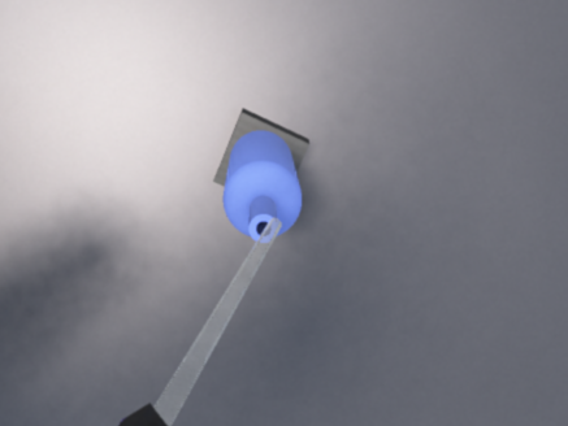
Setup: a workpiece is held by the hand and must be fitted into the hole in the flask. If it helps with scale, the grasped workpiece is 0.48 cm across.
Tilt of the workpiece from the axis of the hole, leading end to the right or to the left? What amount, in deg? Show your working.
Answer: Leading end at (275, 224)
50 mm back along its center line: (248, 269)
If it were straight, that would be at (279, 268)
The difference has a component of 31.1 px to the left
At about 3.28 px/mm, that's 31.1 / 3.28 = 9.5 mm
Its back end leans asin(9.5 / 50) = 11° that way, so its leading end points to the right
=> right, 11 degrees
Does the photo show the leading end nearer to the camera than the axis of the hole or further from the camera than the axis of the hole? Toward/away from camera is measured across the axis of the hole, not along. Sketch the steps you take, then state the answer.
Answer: Leading end at (275, 224), hole at (263, 228)
Gap along the axis ≈ 11.2 mm
Pushed straight in, it lands at (274, 216)
Its miss has a component of 11.7 px nearer to the camera
Scale that way ≈ 2.56 px/mm
Offset = 11.7 / 2.56 = 4.6 mm
=> nearer
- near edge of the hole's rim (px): (263, 221)
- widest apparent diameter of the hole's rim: 15 px
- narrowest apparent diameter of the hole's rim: 15 px
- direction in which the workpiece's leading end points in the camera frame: [0.15, -0.45, 0.88]
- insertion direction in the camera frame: [-0.04, -0.44, 0.90]
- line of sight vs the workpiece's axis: 19 degrees
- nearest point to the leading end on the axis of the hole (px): (263, 237)
